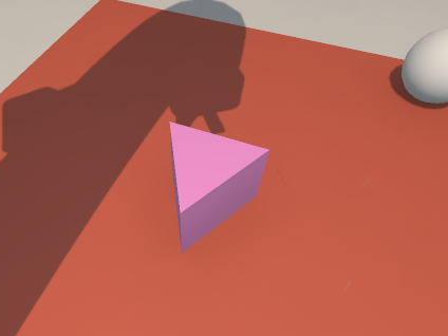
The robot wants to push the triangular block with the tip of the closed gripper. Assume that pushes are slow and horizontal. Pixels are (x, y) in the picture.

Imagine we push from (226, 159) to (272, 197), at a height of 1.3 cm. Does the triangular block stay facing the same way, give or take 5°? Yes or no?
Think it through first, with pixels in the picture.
In the picture, it goes mostly right.
The center of mass is at (205, 183). Projected to the push's height, it's at (204, 191).
The push's line passes above the center of mass.
Pushing right, above the center of mass, turns it clockwise.
Answer: No
